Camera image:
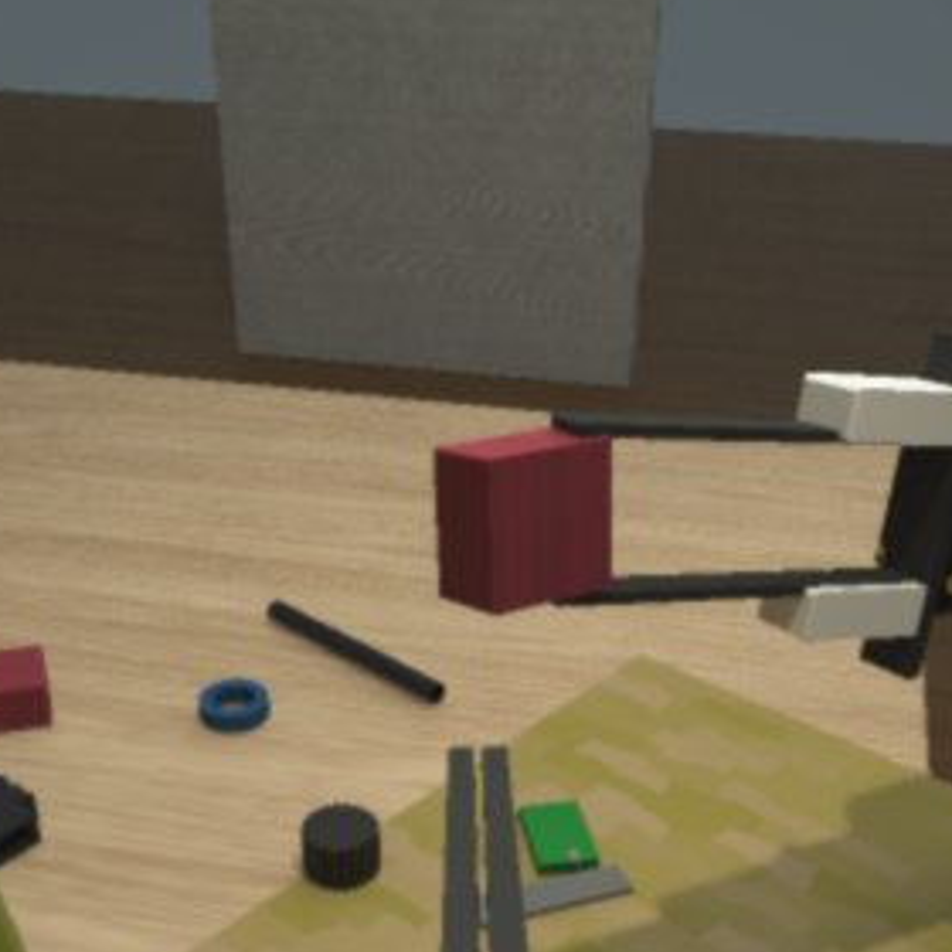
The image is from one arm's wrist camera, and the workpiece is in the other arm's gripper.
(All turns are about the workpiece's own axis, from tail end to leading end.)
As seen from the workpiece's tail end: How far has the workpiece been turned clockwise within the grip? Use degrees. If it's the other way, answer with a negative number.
5
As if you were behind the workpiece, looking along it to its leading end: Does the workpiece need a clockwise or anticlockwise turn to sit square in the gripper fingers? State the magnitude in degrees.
Anticlockwise, 5°
